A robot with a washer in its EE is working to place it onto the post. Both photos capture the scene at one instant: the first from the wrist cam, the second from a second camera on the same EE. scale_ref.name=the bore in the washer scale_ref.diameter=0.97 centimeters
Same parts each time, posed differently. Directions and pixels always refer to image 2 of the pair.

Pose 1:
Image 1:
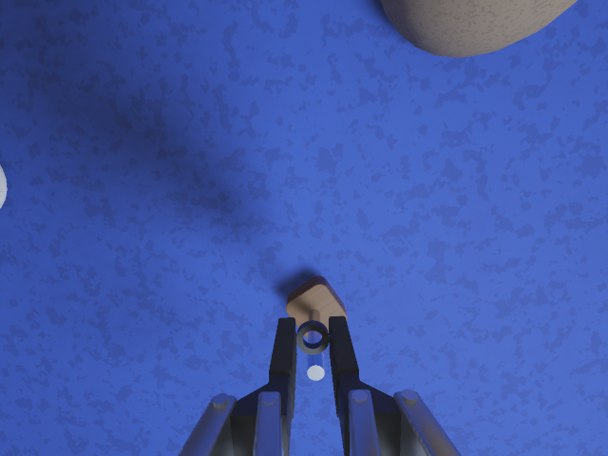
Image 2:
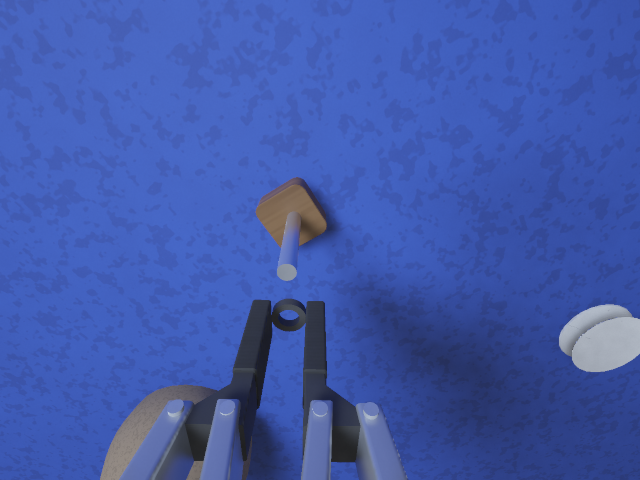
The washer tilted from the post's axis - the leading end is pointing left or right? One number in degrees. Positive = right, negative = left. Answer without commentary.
1
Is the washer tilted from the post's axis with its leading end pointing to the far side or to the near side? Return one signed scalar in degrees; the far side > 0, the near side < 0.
0
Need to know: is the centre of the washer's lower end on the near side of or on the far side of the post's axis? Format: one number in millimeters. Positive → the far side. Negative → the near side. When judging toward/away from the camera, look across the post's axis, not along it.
21.5

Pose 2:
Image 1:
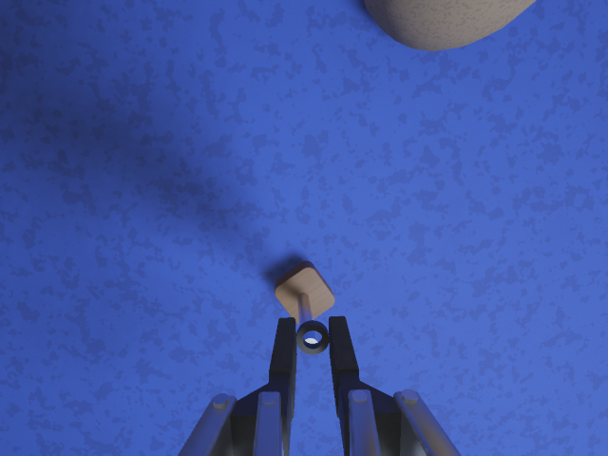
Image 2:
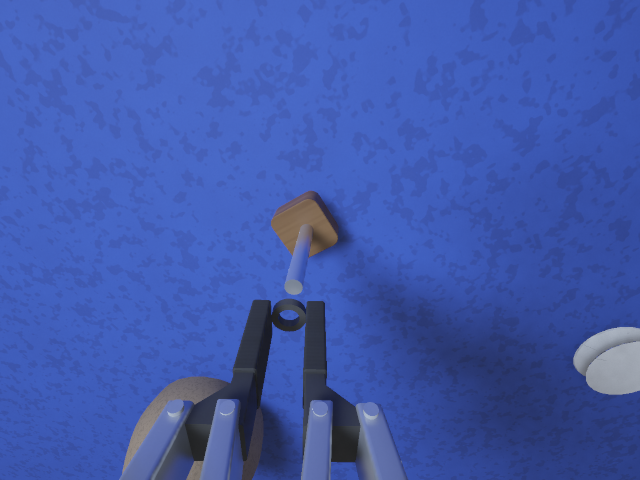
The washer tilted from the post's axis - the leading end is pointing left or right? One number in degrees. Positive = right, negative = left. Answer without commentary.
-4
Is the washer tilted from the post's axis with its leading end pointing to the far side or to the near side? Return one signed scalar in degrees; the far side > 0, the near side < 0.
2
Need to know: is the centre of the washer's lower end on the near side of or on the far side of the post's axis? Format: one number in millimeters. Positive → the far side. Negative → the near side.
9.8
